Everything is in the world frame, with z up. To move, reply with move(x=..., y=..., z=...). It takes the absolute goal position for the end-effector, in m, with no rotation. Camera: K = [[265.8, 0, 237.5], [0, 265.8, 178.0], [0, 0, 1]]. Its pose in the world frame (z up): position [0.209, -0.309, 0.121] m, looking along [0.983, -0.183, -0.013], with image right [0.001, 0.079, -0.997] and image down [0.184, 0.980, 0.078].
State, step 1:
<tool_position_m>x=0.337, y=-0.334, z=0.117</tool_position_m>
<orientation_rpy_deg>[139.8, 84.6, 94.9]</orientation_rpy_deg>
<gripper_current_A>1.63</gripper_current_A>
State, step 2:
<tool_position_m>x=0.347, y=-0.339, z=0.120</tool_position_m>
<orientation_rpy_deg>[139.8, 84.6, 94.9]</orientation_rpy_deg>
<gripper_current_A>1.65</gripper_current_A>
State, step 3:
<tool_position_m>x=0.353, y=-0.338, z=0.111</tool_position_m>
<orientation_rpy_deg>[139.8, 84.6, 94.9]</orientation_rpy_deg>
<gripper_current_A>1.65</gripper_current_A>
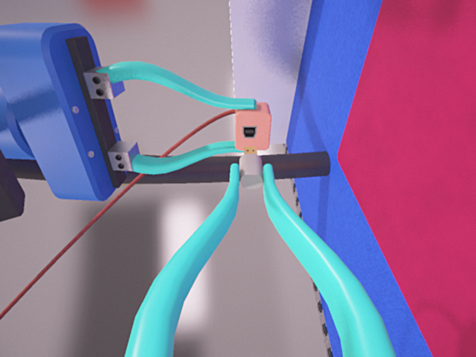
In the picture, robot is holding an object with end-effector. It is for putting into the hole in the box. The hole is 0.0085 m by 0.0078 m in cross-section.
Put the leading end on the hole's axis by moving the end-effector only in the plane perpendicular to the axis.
move(x=0.352, y=-0.339, z=0.111)

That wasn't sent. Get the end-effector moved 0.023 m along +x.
move(x=0.376, y=-0.338, z=0.111)
